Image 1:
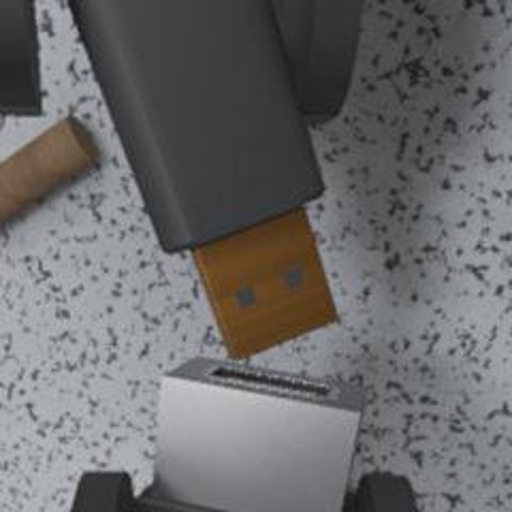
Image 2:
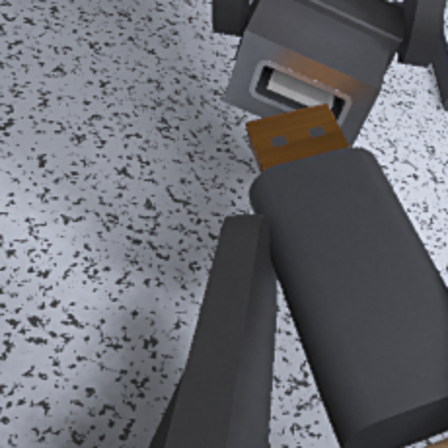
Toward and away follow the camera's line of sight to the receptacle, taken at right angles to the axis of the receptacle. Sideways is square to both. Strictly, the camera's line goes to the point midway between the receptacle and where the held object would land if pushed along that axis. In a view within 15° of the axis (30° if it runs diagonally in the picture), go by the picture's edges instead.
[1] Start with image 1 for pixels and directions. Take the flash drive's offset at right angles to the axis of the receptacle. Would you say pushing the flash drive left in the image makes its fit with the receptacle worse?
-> No
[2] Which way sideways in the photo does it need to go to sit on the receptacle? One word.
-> left
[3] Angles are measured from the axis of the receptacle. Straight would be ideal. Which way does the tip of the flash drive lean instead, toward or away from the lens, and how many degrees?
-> Away from the lens, 2°
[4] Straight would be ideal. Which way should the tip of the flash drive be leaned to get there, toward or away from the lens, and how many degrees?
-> Toward the lens, 2°
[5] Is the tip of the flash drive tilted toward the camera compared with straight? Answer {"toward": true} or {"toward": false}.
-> {"toward": false}
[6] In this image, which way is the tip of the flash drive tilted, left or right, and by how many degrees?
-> Right, 27 degrees
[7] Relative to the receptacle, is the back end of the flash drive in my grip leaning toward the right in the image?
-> No
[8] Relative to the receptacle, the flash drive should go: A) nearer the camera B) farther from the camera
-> A
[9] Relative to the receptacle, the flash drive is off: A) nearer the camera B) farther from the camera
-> B
